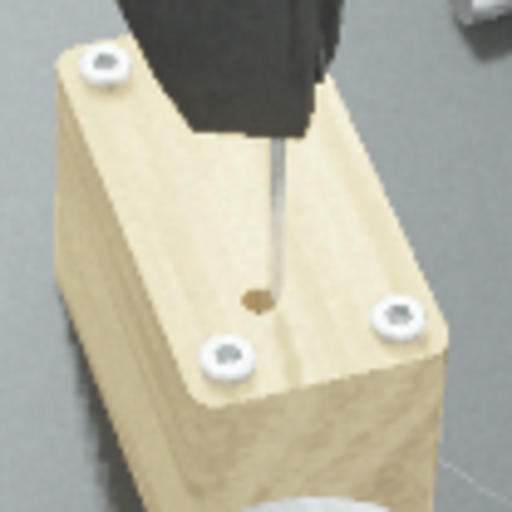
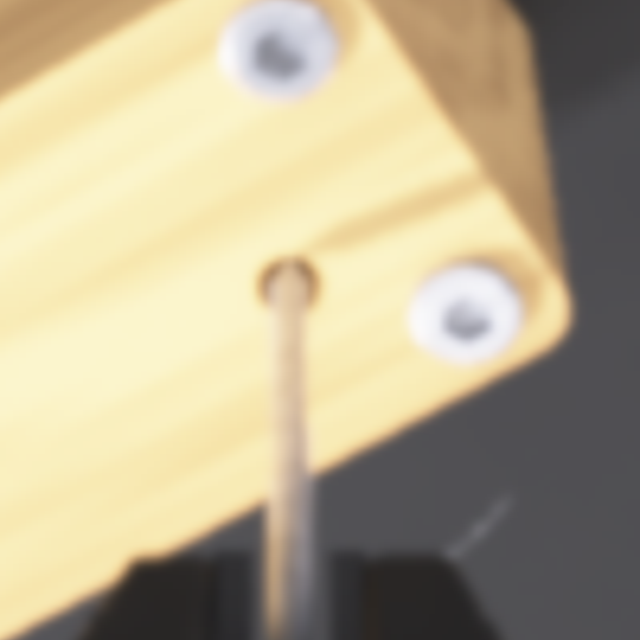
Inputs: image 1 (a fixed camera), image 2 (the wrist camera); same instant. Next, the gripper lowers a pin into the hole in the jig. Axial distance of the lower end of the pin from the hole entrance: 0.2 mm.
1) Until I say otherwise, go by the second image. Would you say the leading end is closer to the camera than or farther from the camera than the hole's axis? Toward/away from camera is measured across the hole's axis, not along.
Closer

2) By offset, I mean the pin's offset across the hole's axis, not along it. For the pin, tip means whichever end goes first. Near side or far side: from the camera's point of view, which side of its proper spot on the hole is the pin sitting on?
Near side

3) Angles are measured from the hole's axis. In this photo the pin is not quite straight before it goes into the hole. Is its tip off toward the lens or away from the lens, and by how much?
Toward the lens, 2°

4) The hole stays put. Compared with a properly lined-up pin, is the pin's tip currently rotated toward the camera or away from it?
The tip is rotated 2° toward the camera.

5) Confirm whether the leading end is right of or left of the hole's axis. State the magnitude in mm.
0.0 mm

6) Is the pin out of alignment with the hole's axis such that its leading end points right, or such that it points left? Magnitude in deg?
0 degrees

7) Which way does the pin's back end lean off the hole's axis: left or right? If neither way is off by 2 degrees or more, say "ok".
ok

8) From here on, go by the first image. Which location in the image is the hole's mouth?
(259, 300)

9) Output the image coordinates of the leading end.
(276, 303)

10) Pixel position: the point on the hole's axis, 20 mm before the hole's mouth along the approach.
(265, 186)

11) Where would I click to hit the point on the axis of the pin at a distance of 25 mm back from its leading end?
(277, 158)

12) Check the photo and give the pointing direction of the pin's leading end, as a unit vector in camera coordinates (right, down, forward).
[-0.03, 0.77, 0.63]

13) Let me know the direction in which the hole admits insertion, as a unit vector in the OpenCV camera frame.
[-0.06, 0.77, 0.64]

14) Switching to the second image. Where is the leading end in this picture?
(290, 259)

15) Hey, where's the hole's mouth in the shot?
(289, 286)

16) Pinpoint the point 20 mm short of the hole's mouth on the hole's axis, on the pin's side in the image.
(288, 462)

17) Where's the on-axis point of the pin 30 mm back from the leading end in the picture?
(289, 548)

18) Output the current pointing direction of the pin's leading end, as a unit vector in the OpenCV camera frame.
[-0.01, -0.50, 0.87]

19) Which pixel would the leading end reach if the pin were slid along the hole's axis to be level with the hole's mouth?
(290, 257)

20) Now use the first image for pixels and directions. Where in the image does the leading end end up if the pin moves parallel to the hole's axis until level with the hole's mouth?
(276, 304)

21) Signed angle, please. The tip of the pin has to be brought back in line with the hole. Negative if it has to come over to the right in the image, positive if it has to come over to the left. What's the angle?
2°

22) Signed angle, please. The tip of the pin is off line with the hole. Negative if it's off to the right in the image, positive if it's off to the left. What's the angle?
-2°
